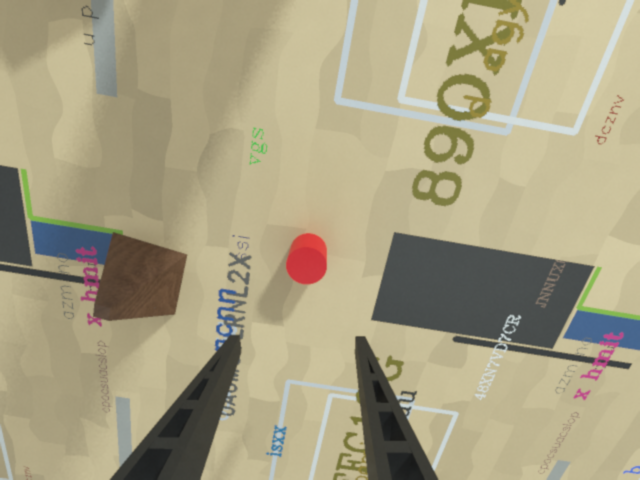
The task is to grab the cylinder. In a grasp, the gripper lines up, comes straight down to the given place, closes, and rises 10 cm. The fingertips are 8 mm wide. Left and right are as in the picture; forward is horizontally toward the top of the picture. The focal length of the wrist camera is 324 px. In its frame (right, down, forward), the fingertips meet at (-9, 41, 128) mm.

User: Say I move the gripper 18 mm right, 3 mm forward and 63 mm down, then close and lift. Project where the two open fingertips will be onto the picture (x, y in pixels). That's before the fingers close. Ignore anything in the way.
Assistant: (298, 268) and (377, 269)

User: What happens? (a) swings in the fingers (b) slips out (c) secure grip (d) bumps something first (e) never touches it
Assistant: d

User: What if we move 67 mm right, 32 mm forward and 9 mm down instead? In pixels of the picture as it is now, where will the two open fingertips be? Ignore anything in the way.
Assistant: (413, 261) and (532, 262)

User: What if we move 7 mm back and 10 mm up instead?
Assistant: (235, 376) and (356, 377)
